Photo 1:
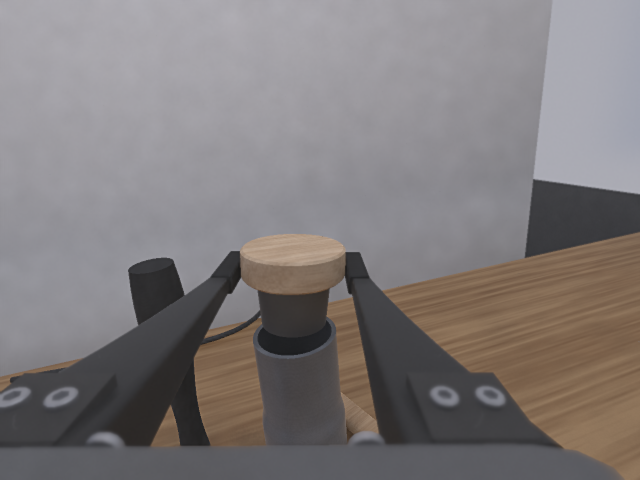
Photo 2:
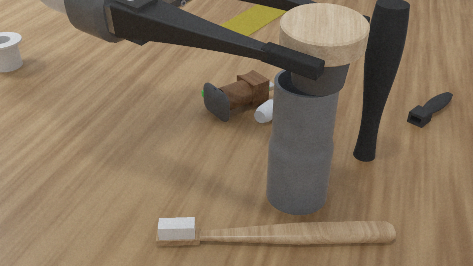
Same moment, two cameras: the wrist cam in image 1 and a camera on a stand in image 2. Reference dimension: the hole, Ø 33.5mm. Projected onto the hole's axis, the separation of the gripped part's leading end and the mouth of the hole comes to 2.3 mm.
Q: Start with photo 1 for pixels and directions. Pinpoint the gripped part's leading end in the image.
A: (294, 320)

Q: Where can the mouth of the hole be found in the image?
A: (294, 332)

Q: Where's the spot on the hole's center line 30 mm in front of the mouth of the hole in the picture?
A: (287, 271)

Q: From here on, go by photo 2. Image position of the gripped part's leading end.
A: (317, 80)

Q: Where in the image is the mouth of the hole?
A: (307, 81)

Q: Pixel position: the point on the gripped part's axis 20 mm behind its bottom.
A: (321, 49)

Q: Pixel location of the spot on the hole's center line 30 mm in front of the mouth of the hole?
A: (311, 31)

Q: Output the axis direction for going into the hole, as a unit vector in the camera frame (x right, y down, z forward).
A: [0.00, 0.82, 0.57]

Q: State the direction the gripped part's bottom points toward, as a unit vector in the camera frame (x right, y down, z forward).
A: [0.01, 0.76, 0.65]

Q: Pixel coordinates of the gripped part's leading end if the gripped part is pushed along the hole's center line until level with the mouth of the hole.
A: (317, 83)

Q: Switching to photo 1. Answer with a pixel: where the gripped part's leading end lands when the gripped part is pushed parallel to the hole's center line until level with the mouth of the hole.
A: (294, 324)

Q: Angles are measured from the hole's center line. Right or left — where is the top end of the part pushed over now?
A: It is pushed over to the right.

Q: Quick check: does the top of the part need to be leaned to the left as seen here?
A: Yes.

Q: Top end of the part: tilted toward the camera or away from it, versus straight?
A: Away

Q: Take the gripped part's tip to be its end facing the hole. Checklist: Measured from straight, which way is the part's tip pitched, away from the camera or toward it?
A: The tip is pitched 2.1° toward the camera.

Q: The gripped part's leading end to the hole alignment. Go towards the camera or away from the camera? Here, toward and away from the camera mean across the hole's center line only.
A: Towards

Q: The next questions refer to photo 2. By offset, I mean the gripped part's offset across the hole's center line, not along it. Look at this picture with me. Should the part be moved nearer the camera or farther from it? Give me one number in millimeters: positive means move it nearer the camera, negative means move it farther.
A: -2.3 mm
